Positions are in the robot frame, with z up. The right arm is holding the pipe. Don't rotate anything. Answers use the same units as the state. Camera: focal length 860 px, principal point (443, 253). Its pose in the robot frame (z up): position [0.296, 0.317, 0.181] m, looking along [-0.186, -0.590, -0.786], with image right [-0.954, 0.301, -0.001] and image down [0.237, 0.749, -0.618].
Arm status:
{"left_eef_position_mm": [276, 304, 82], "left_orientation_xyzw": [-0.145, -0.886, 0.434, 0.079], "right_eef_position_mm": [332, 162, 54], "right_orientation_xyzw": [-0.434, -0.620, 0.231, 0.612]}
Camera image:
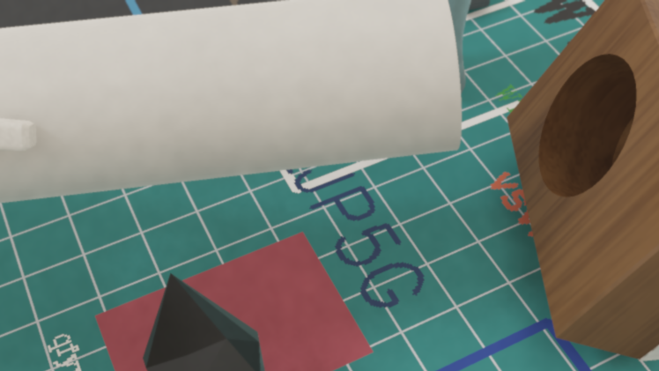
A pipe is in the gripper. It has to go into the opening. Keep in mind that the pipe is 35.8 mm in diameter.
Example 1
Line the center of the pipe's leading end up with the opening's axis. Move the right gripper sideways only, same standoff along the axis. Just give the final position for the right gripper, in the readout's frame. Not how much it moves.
[332, 163, 55]

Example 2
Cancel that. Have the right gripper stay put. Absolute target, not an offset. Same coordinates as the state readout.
[332, 162, 54]
